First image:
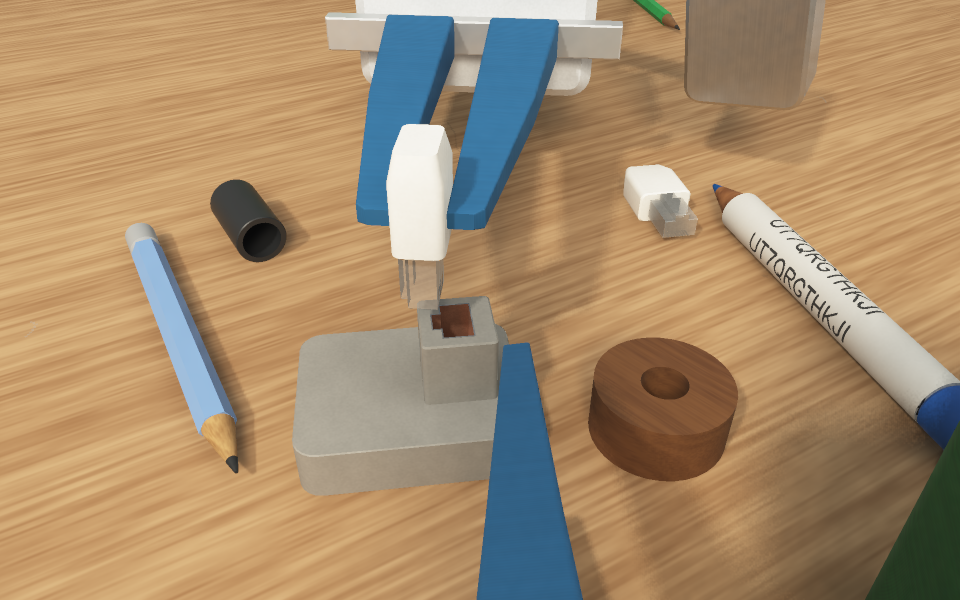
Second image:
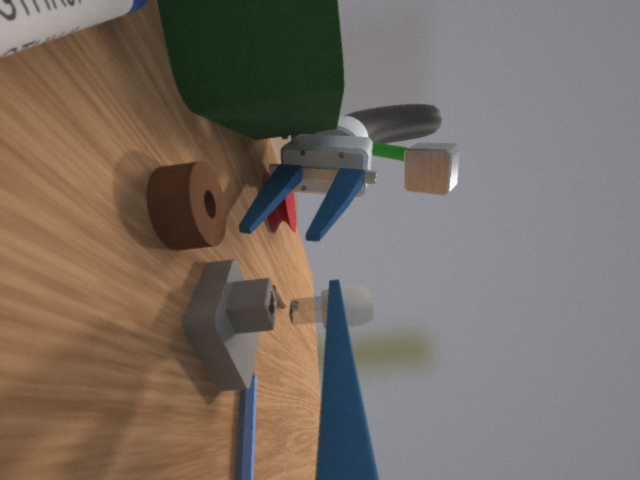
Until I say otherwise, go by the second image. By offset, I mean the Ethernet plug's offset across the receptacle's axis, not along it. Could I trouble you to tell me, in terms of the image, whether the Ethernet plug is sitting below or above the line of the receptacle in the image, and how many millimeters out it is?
Below, 4.8 mm
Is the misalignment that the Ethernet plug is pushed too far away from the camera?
Yes
